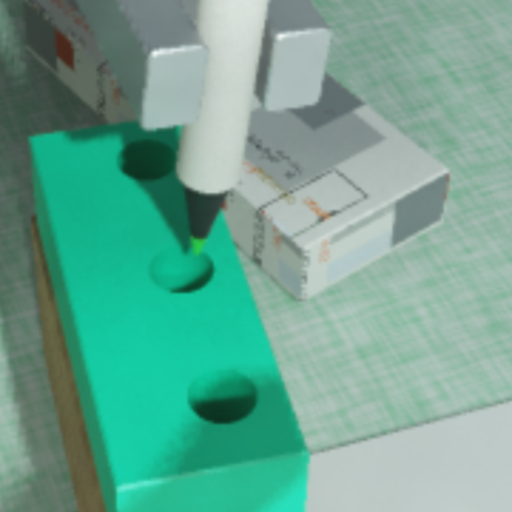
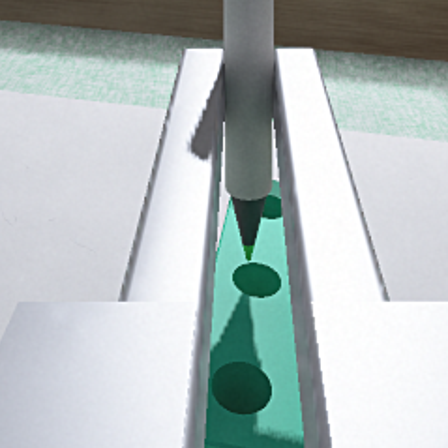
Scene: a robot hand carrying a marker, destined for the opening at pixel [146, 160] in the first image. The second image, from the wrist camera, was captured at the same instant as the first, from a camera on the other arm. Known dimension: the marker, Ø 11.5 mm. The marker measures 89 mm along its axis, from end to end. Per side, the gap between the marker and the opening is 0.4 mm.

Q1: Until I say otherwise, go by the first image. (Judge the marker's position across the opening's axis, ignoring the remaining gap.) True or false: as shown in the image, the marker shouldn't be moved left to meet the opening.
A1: False
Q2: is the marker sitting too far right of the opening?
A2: yes
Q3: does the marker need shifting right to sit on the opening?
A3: no
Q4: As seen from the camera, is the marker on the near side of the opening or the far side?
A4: near
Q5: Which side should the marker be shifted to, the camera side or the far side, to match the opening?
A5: The far side, 31 mm.
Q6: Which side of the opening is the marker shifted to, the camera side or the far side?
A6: The camera side, 31 mm.
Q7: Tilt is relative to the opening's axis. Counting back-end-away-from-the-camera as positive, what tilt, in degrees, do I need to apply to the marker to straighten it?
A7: -1.8 degrees
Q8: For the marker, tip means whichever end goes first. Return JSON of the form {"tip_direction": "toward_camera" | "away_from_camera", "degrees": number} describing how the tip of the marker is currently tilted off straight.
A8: {"tip_direction": "toward_camera", "degrees": 1.8}
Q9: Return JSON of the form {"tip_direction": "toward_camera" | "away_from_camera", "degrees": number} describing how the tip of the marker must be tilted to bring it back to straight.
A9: {"tip_direction": "away_from_camera", "degrees": 1.8}
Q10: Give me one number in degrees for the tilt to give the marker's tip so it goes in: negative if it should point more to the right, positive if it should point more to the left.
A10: -6.0°
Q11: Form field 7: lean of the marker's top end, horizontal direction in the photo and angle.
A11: Right, 6.0°
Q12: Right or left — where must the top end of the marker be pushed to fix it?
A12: It must be pushed to the left.
